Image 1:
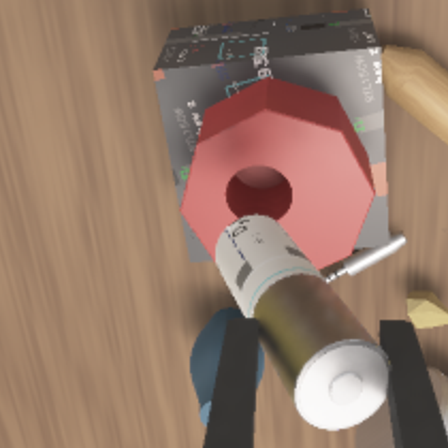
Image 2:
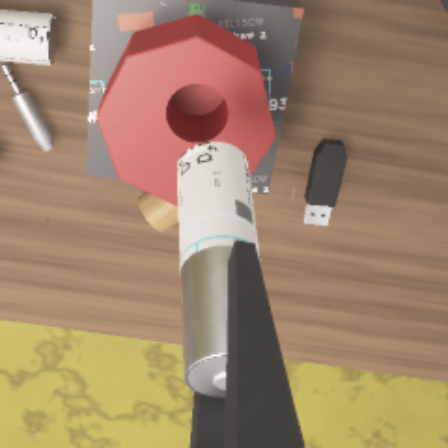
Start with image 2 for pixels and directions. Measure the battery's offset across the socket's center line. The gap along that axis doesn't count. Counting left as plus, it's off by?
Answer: -4.6 mm
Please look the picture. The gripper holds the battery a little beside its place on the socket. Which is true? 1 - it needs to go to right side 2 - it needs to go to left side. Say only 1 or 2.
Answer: 2
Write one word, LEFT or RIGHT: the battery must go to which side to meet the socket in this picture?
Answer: LEFT
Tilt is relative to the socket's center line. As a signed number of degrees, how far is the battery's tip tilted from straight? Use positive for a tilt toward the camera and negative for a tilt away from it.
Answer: +19°
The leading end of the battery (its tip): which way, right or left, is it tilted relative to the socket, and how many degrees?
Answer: Left, 2°
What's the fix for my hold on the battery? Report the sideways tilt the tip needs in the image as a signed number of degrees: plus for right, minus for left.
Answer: 2°
